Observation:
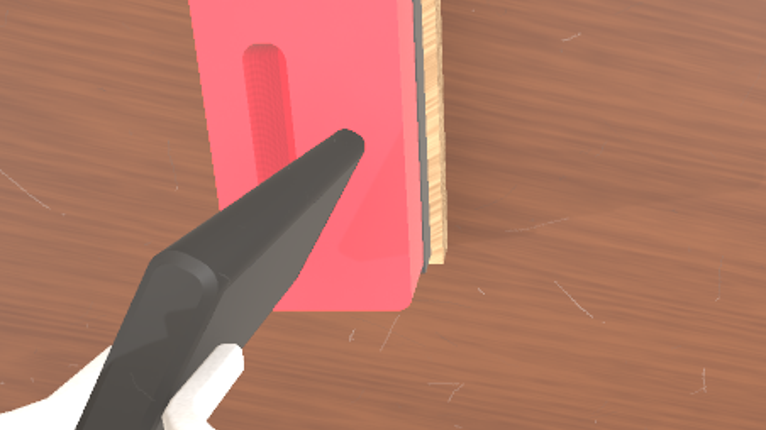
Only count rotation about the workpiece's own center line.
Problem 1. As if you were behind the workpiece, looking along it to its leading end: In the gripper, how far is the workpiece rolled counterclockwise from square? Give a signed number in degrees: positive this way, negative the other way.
-30.7

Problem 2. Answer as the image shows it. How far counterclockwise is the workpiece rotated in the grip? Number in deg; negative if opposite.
-30.7
